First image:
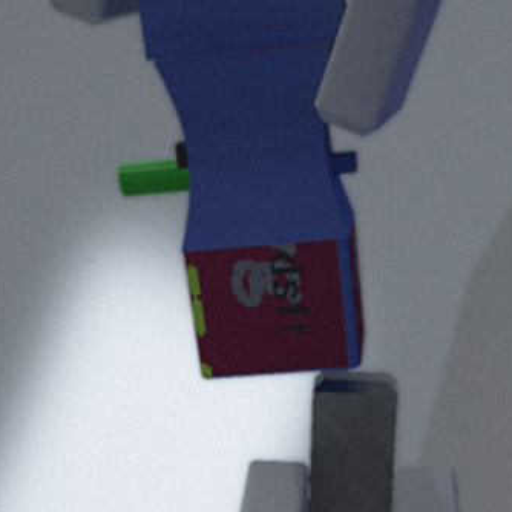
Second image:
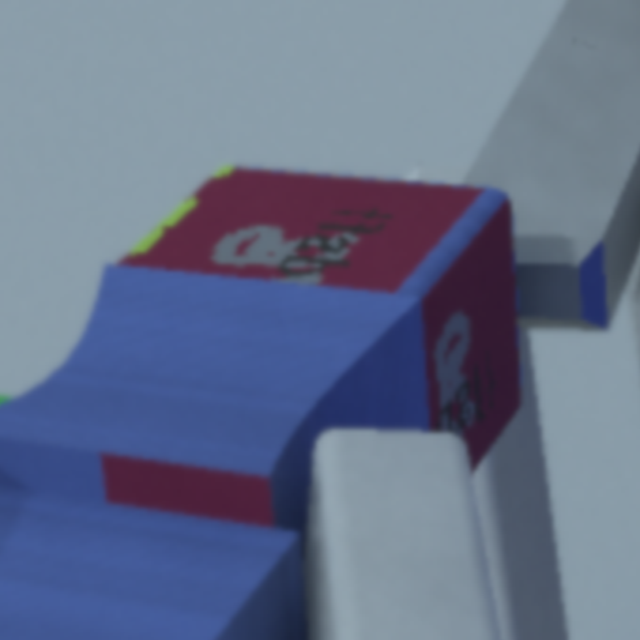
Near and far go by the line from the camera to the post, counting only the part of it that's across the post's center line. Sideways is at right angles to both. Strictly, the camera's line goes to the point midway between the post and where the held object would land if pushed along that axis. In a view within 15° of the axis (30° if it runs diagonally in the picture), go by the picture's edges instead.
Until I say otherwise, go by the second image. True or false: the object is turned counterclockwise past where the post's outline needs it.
False

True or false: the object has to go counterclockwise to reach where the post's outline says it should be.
True.

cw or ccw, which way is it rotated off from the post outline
cw

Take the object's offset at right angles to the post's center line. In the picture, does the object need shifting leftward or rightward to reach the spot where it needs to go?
It needs shifting rightward.

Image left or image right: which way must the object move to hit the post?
Image right

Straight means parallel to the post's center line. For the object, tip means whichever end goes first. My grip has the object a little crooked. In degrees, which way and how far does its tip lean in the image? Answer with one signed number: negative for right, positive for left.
-6.0°

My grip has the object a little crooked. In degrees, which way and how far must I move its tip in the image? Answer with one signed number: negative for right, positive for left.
6.0°

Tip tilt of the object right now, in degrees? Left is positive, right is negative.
-6.0°

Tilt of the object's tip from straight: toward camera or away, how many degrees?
Toward, 4.6°

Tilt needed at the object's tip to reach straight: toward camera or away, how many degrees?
Away, 4.6°

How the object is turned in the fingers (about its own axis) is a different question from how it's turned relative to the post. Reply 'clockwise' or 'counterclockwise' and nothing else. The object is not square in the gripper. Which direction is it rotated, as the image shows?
counterclockwise

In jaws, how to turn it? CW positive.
+9.5°

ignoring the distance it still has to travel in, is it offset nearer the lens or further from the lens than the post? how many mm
further from the lens, 3.2 mm
